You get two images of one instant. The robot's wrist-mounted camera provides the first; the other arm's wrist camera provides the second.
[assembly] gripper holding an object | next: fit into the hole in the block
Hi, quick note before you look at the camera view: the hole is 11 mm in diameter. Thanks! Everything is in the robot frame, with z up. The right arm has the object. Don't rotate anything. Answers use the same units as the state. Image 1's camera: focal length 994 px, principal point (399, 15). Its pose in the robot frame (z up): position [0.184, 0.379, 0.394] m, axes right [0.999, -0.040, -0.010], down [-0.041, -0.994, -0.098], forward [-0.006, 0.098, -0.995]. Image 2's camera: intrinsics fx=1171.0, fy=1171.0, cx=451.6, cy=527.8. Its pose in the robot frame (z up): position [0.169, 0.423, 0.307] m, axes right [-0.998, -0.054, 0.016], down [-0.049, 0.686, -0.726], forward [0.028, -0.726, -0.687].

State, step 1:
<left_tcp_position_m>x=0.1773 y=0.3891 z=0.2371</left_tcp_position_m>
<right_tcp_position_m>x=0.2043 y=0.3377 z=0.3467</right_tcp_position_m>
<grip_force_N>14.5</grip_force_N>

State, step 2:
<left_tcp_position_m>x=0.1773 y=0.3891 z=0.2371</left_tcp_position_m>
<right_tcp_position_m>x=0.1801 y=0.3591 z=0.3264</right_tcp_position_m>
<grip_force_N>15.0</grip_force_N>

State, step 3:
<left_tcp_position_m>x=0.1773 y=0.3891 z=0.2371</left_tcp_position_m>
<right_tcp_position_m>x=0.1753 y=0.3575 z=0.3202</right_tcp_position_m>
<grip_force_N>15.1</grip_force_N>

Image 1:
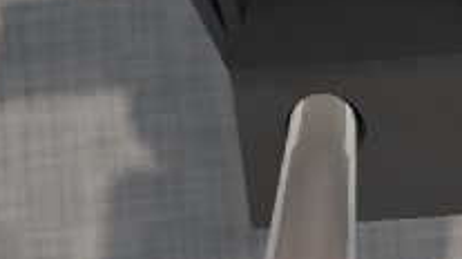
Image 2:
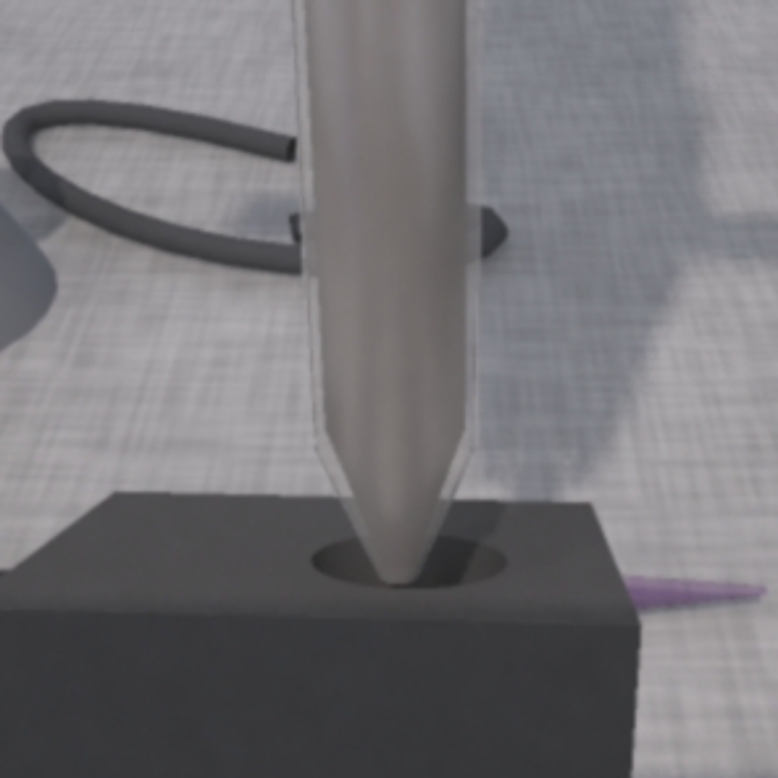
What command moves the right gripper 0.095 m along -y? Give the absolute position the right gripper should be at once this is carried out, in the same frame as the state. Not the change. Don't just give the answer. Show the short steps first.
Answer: Now at x=0.1753 y=0.3575 z=0.3202
Move by x=0.0000 y=-0.0950 z=0.0000
x: 0.1753 + 0.0000 = 0.1753
y: 0.3575 - 0.0950 = 0.2625
z: 0.3202 + 0.0000 = 0.3202
=> x=0.1753 y=0.2625 z=0.3202
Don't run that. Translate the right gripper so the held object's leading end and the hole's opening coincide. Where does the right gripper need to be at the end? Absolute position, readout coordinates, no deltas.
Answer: x=0.1750 y=0.3540 z=0.3180
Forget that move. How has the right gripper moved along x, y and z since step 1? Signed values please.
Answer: x=-0.0290 y=0.0198 z=-0.0265
